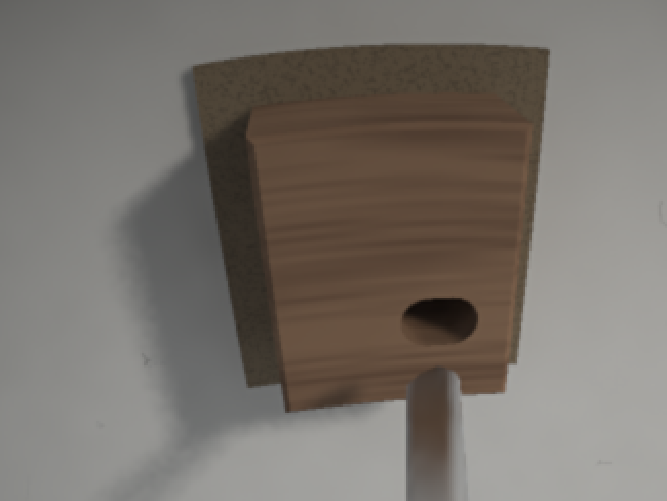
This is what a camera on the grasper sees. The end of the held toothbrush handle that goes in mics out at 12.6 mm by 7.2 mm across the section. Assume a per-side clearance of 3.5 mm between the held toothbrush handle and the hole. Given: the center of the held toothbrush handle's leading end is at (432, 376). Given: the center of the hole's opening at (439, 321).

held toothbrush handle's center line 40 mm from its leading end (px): (436, 491)
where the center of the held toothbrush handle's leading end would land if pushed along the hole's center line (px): (421, 337)
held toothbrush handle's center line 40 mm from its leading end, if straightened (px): (465, 490)
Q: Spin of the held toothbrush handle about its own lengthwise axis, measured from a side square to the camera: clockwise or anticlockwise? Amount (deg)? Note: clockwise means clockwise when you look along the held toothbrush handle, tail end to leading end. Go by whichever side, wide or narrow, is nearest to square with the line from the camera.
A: anticlockwise, 23°
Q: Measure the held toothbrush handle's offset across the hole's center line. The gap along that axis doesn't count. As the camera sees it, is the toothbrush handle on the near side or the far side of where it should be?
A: the far side
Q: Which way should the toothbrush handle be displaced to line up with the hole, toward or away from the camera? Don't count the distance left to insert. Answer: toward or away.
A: toward
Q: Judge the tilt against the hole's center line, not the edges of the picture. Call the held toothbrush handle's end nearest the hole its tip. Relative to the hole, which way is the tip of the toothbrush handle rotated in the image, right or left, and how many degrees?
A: Right, 8 degrees
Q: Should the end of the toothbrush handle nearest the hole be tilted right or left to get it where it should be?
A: left
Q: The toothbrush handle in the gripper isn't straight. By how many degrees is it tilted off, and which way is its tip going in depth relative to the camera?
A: 2°, tip away from the camera
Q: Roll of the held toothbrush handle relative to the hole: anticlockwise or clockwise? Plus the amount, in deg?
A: anticlockwise, 26°
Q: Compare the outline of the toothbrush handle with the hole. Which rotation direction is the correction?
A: Clockwise
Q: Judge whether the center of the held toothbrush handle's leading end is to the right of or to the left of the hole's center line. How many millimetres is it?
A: left, 5.8 mm
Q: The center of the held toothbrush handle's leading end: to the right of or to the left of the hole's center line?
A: left
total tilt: 8°
